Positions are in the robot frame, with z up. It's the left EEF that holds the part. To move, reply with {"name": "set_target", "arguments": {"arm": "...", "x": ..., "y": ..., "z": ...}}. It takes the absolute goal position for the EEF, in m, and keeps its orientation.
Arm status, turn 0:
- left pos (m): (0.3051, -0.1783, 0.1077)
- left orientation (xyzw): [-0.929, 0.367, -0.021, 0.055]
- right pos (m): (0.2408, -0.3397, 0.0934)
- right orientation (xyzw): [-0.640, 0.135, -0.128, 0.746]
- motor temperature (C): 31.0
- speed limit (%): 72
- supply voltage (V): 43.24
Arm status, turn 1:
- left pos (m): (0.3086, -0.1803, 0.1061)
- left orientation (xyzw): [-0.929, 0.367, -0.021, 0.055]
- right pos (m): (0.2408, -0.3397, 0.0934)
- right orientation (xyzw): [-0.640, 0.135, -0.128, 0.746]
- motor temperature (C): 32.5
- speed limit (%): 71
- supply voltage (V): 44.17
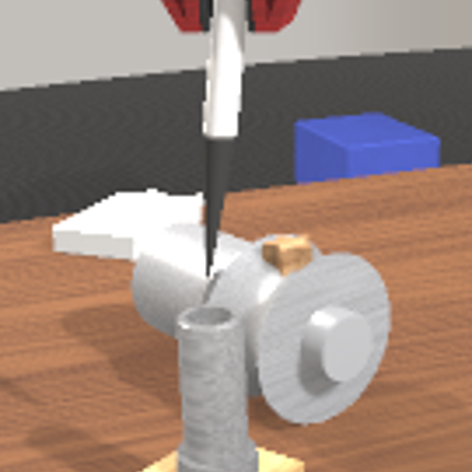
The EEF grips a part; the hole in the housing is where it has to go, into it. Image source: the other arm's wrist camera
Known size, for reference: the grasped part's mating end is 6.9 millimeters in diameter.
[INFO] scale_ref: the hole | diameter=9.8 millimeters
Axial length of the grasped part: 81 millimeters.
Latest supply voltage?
44.17 V
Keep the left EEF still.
{"name": "set_target", "arguments": {"arm": "left", "x": 0.3086, "y": -0.1803, "z": 0.1061}}
